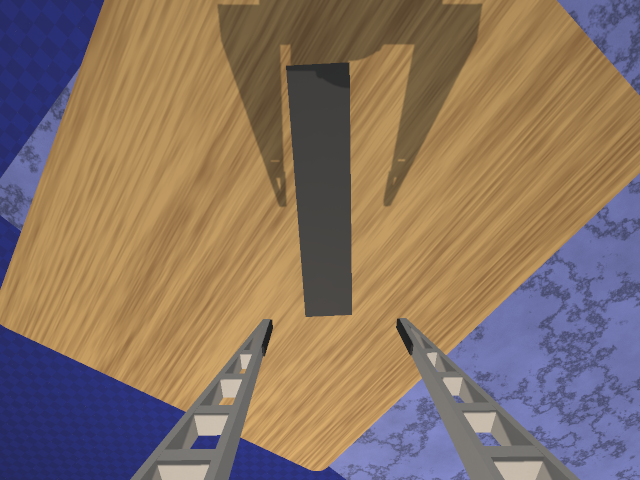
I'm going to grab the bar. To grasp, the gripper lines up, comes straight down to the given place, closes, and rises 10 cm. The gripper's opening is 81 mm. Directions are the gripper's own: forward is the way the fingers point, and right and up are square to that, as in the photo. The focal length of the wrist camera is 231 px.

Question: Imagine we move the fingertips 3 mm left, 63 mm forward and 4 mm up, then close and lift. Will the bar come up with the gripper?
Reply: Yes.

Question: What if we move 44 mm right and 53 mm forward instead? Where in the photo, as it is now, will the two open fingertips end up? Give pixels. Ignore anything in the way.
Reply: (334, 285) and (426, 284)

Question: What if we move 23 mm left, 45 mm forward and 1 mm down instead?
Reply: (255, 290) and (351, 290)

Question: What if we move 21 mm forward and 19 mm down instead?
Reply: (279, 327) and (385, 326)

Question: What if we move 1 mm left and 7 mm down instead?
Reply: (272, 332) and (394, 331)

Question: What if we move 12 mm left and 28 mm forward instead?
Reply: (264, 300) and (369, 299)

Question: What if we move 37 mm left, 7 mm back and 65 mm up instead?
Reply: (194, 231) and (343, 230)

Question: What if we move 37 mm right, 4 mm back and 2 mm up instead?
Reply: (330, 324) and (457, 323)

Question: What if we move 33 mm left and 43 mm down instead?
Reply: (230, 376) and (345, 375)
